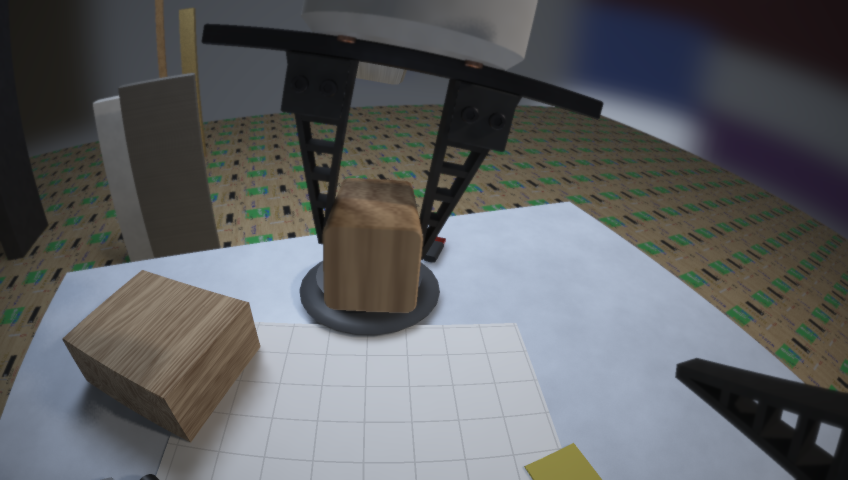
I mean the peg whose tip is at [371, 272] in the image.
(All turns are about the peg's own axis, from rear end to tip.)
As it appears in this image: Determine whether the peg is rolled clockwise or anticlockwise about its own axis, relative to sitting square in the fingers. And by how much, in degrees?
7° anticlockwise

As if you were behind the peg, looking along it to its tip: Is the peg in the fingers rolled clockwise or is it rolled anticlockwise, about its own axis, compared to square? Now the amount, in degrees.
7° clockwise
